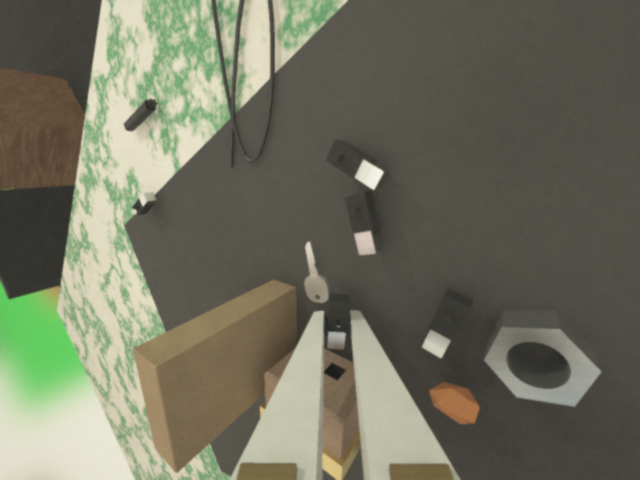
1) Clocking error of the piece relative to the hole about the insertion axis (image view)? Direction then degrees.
CCW 33 deg

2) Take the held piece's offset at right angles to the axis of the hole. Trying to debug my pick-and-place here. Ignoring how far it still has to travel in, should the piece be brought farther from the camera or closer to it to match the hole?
Farther

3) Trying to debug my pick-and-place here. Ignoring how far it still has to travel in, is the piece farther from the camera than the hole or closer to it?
Closer
